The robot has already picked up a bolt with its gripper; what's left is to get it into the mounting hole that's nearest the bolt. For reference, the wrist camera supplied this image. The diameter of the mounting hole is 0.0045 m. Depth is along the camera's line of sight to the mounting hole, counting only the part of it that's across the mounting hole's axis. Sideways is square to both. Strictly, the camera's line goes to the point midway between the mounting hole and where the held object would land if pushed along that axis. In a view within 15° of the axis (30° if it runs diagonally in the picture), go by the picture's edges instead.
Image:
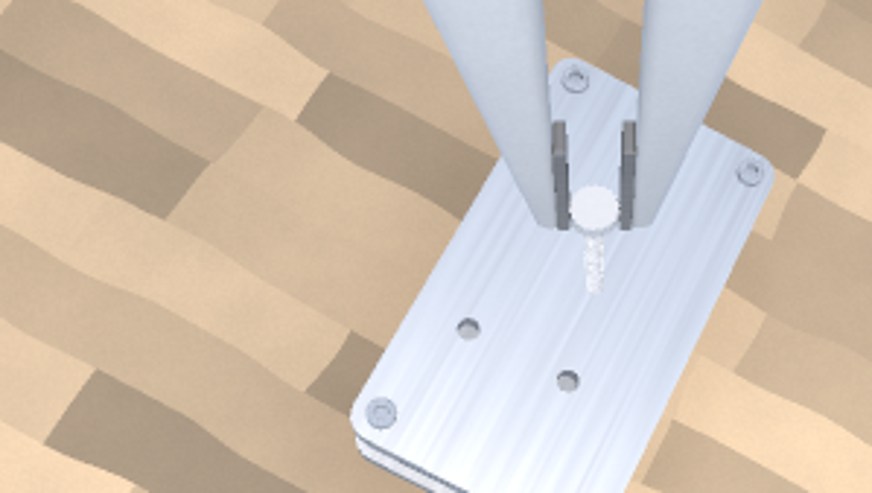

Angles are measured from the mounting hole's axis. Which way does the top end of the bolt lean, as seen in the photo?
Left
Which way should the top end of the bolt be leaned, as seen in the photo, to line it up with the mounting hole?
Right
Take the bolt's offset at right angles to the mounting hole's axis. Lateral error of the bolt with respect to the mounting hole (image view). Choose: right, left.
Left
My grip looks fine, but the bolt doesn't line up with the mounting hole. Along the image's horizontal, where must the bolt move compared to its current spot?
To the right of it.
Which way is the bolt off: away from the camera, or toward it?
away
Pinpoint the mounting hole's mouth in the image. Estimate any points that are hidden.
(568, 381)
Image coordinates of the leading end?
(594, 286)
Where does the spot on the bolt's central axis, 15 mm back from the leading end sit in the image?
(594, 245)
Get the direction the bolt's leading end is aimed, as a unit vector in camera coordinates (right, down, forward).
[0.00, 0.30, 0.95]
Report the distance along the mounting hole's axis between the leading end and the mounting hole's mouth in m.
0.0335 m
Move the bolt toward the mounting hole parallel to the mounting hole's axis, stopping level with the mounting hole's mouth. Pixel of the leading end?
(566, 349)
